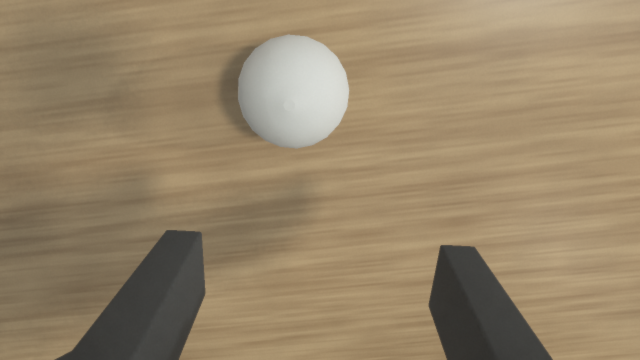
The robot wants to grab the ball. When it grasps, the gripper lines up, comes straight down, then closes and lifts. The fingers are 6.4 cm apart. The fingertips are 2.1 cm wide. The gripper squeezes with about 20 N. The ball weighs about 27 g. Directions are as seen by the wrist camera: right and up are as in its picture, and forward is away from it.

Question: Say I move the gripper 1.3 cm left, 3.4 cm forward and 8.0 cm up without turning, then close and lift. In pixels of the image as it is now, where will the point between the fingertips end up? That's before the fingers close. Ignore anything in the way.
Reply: (284, 27)

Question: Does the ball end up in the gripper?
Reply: No
